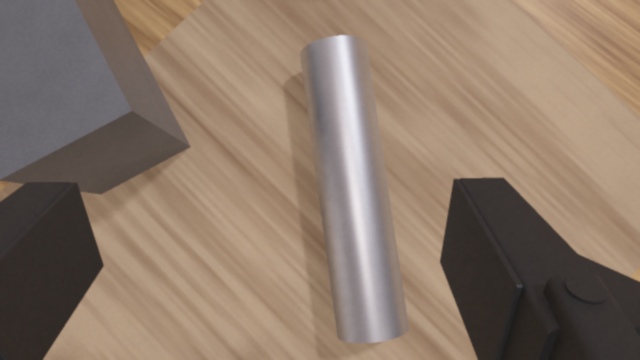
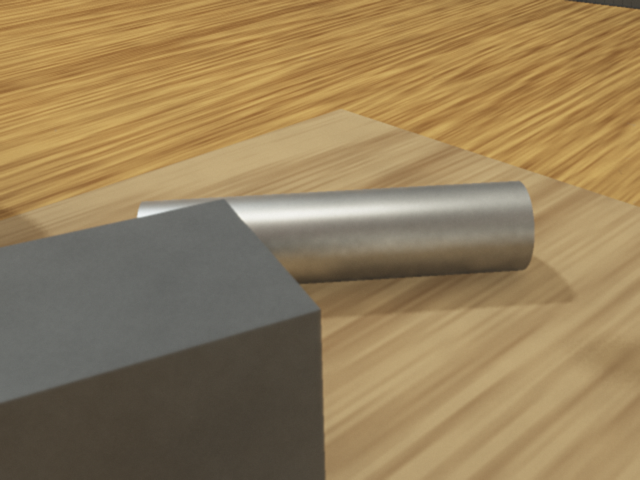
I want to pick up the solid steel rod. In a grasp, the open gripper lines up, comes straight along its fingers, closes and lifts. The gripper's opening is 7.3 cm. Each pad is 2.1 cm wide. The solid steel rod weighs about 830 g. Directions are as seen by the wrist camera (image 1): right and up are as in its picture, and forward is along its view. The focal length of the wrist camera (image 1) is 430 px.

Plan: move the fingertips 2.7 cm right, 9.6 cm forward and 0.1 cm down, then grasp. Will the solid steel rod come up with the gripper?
No.

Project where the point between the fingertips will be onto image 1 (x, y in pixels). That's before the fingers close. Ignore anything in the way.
(359, 204)

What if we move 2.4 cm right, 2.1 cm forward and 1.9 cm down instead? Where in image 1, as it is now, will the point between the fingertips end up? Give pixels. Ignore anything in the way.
(374, 291)

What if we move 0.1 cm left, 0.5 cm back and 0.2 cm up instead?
(260, 218)

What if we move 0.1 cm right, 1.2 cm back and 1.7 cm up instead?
(265, 133)

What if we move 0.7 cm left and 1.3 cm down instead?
(236, 288)

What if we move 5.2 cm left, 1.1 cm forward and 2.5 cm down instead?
(51, 325)

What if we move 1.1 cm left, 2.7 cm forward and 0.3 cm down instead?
(240, 226)
